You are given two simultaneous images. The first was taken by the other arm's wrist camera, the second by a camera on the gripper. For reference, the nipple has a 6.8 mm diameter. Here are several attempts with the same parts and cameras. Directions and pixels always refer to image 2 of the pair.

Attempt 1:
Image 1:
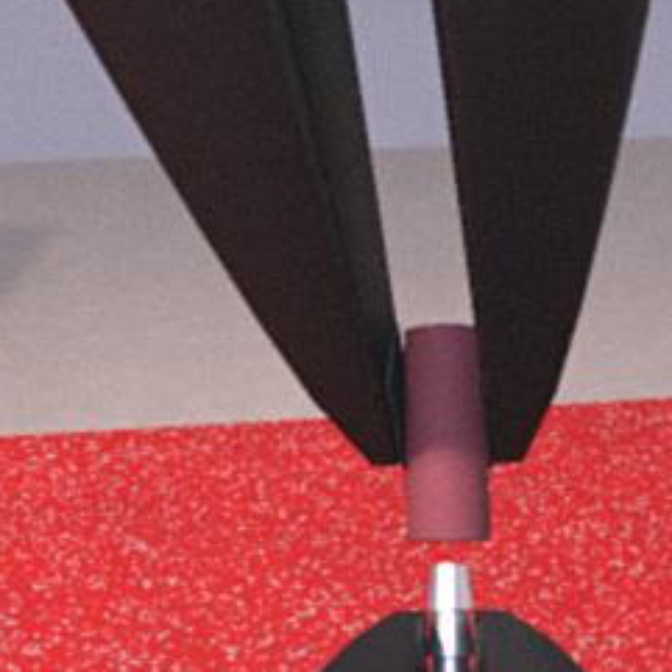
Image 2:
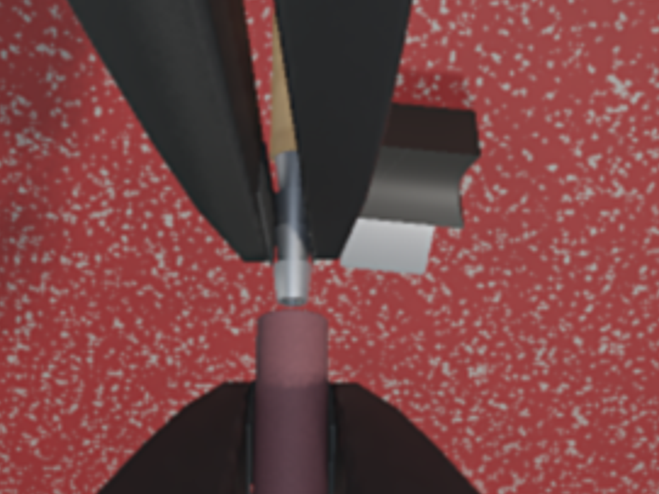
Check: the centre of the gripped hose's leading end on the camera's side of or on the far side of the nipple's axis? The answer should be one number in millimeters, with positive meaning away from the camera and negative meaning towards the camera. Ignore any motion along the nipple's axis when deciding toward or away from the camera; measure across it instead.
0.0
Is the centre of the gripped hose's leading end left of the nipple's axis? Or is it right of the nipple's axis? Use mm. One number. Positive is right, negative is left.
0.0
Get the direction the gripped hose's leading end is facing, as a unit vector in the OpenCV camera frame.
[0.02, -0.95, 0.32]

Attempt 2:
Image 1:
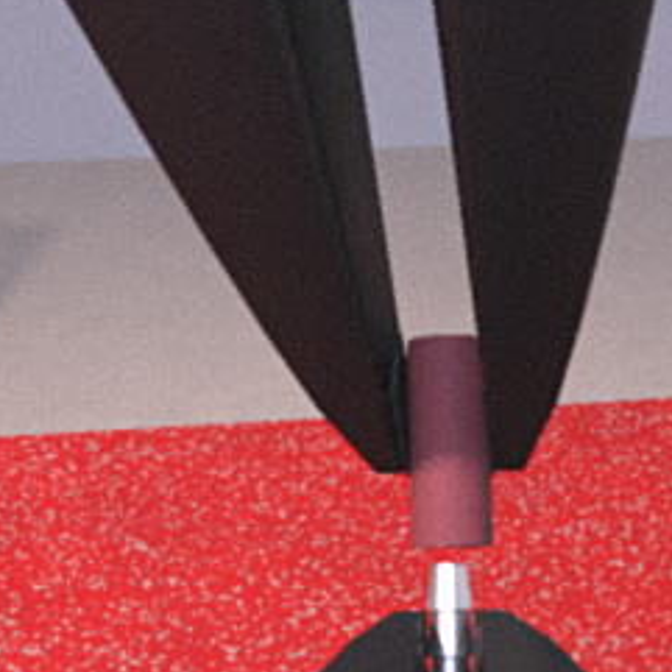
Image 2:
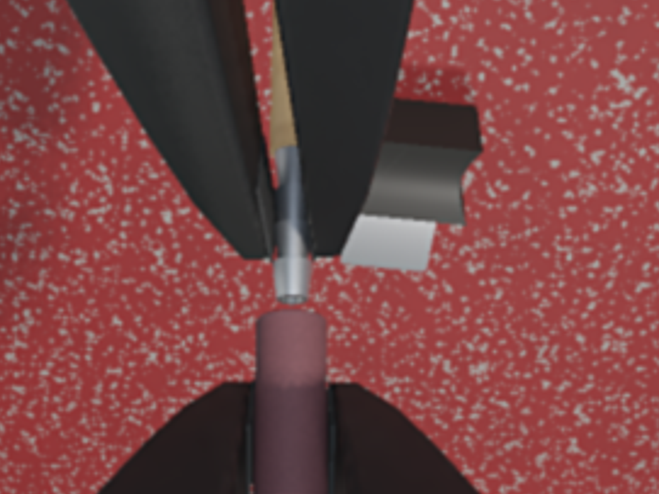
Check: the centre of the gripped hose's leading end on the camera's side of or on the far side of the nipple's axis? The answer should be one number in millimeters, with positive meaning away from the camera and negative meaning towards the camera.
3.4
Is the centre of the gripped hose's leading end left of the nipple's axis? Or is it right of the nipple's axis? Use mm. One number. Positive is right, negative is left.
-0.1
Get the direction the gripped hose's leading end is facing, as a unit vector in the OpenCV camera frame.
[0.01, -0.95, 0.32]

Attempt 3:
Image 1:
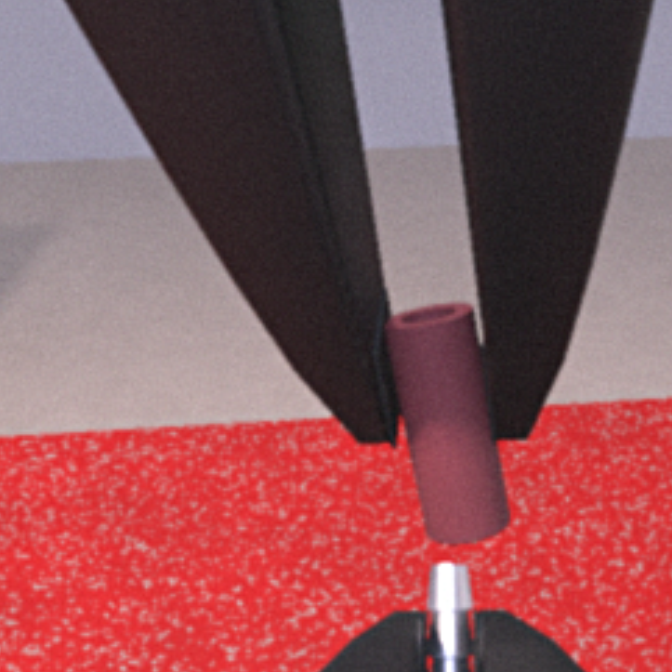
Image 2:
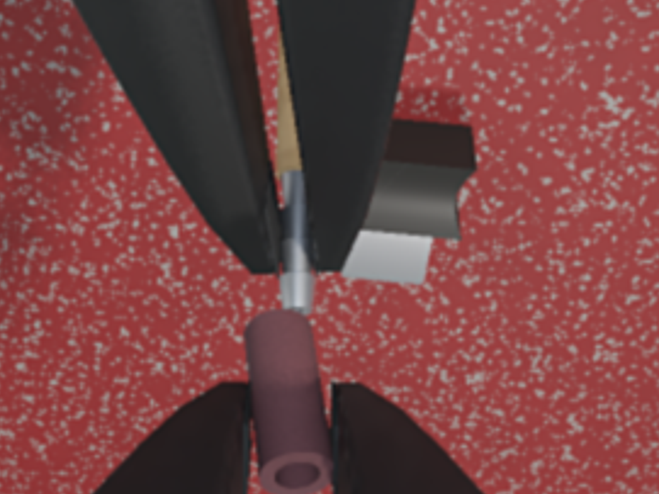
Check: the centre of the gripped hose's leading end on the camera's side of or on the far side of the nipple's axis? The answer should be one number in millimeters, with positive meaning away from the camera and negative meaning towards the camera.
-4.5
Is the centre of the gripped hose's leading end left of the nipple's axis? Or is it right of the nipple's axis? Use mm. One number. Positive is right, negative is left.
-3.4
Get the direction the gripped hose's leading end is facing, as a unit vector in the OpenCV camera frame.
[-0.10, -0.72, 0.68]

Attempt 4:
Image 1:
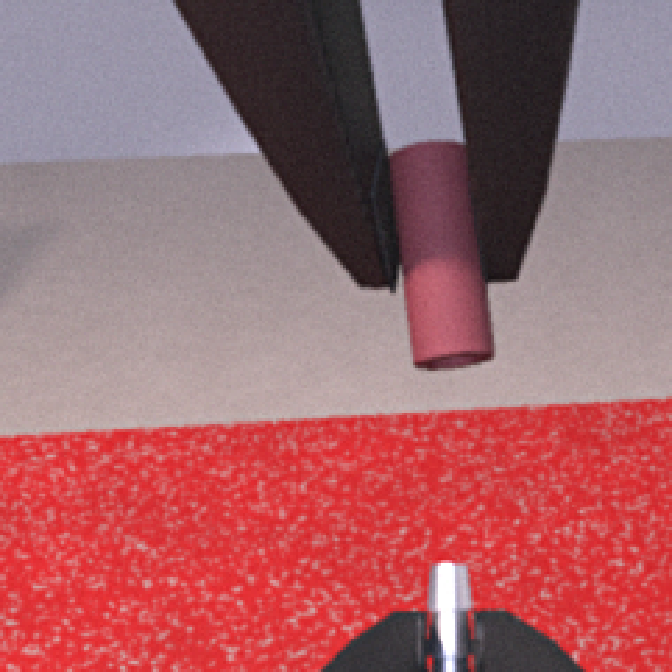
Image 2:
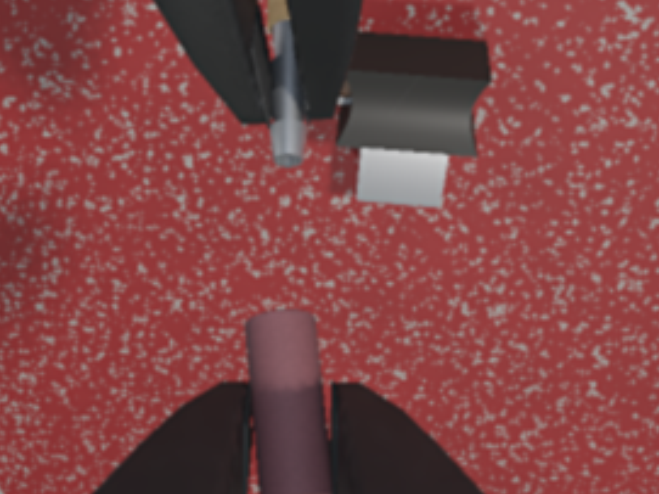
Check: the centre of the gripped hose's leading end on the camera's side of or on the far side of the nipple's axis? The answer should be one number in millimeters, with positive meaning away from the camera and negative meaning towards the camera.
1.0
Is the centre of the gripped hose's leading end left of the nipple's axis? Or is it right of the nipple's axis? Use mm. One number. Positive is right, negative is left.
-1.1
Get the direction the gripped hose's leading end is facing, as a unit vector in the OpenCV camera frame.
[-0.09, -0.94, 0.32]

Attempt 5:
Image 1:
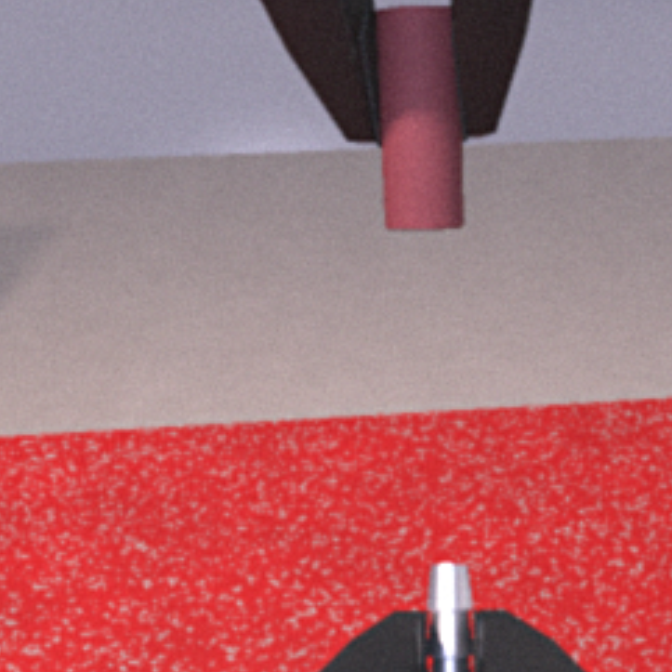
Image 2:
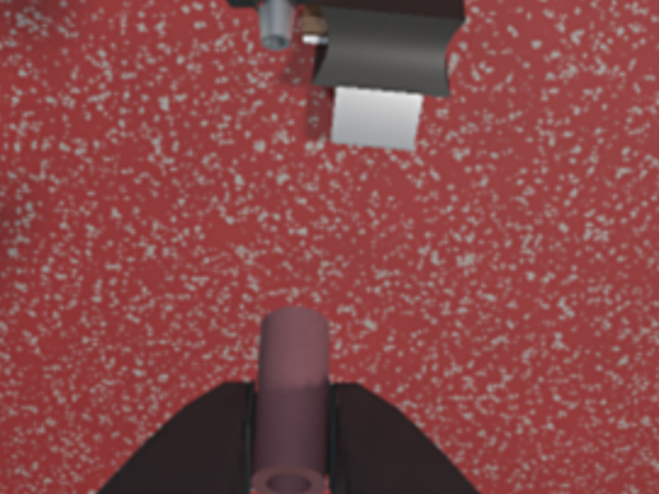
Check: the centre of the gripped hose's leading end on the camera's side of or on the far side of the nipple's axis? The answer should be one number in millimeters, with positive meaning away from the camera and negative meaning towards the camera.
8.3
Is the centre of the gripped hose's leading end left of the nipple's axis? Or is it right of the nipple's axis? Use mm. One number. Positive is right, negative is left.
4.1
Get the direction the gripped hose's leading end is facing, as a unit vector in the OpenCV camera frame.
[0.04, -0.80, 0.59]

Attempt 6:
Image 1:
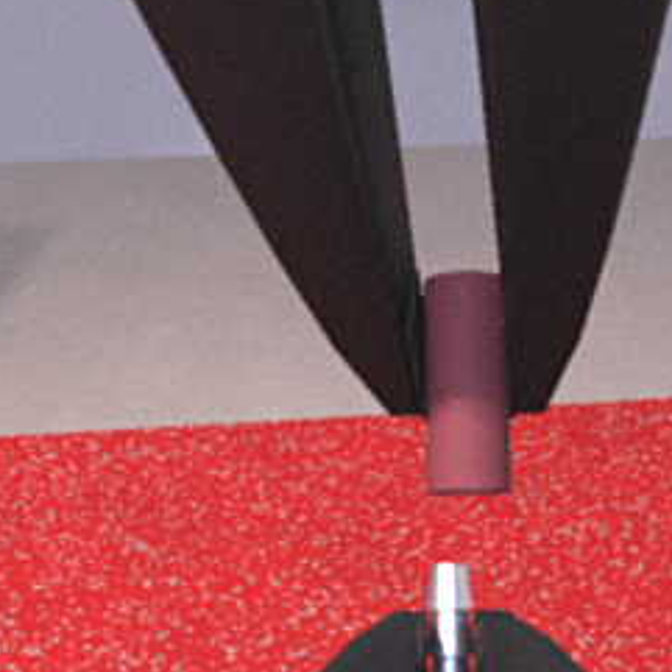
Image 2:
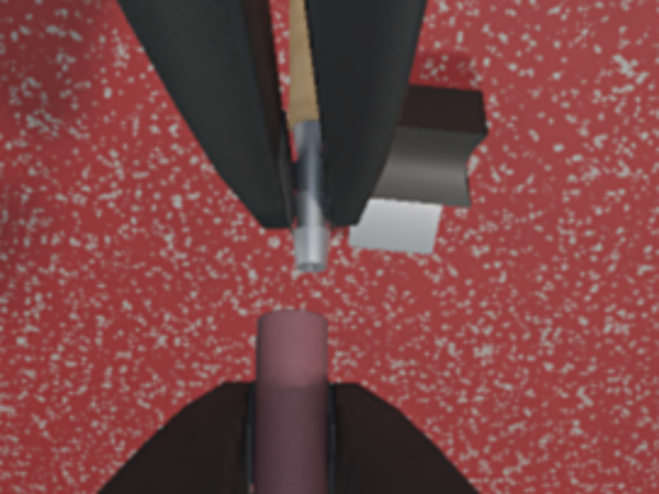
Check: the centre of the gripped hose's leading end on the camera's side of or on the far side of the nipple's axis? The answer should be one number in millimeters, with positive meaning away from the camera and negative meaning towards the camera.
-1.8
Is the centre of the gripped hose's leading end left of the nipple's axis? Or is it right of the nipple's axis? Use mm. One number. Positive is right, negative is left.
-3.3
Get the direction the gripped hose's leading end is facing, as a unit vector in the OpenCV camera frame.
[0.02, -0.95, 0.32]
